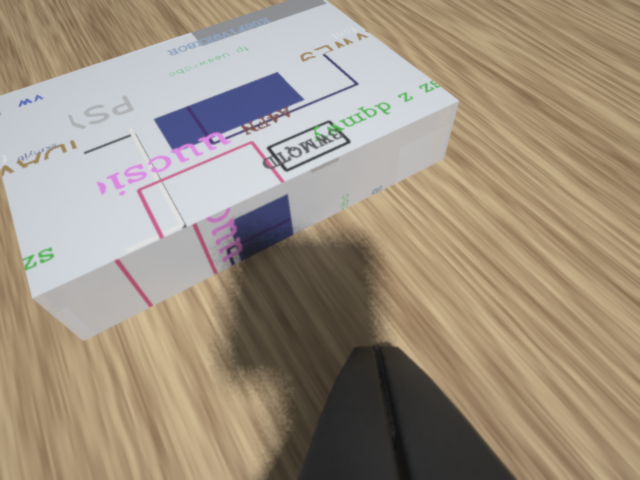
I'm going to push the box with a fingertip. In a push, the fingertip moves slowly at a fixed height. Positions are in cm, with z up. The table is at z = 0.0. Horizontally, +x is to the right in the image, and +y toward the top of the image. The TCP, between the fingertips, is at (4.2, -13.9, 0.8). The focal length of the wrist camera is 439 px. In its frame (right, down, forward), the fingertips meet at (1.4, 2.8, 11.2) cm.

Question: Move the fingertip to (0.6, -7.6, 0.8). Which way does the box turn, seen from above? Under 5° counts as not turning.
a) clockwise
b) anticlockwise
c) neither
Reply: c
